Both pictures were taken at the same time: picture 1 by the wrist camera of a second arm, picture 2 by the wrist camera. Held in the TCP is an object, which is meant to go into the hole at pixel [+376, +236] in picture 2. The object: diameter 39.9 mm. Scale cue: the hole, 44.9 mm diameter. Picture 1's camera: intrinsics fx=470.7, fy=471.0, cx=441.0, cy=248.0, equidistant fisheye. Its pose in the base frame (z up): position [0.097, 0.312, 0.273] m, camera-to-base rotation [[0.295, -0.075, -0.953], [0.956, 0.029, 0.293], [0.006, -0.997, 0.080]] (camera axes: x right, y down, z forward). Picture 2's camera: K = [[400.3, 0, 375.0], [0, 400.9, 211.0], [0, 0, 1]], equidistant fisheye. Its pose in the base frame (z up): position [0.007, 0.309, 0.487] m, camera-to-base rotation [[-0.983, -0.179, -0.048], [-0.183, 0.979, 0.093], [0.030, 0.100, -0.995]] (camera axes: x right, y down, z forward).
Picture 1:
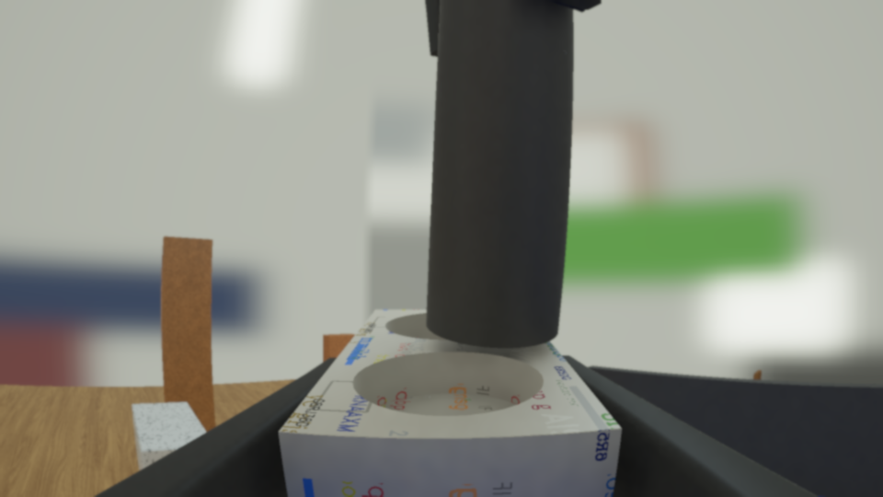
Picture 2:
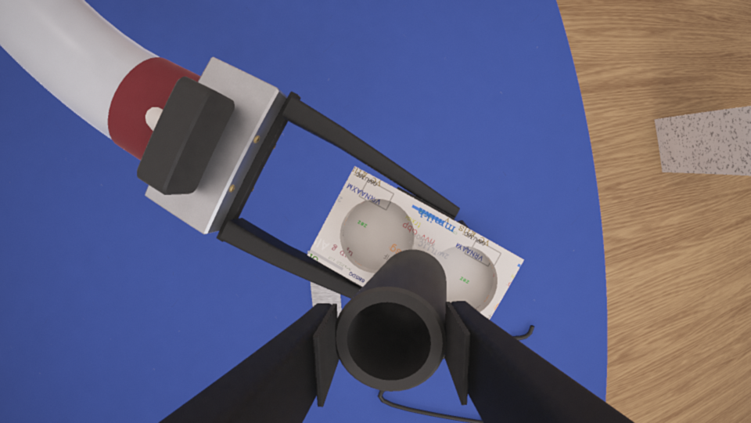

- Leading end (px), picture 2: [412, 282]

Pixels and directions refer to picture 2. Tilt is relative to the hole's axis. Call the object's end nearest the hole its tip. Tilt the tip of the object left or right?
Left

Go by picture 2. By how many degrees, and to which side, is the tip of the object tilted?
5° to the right
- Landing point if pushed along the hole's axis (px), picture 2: [412, 281]
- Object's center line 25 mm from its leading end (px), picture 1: [497, 243]
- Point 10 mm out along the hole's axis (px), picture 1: [447, 337]
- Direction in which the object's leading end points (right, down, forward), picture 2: [0.17, -0.03, 0.98]
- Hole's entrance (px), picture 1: [448, 377]
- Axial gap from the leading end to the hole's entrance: 5 mm
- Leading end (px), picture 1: [492, 326]

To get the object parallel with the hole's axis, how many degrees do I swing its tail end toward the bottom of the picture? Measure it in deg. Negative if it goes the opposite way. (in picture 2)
-1

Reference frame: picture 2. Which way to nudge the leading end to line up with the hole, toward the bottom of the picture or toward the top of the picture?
Up

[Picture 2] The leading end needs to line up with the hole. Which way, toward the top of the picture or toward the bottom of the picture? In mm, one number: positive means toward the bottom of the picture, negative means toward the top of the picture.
-27
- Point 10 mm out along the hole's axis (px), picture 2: [375, 237]

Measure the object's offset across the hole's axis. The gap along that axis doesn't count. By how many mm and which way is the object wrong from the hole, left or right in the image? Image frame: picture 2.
22 mm right

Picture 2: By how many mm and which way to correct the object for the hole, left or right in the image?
22 mm left
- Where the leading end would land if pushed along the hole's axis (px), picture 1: [492, 342]
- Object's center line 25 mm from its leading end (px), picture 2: [408, 292]
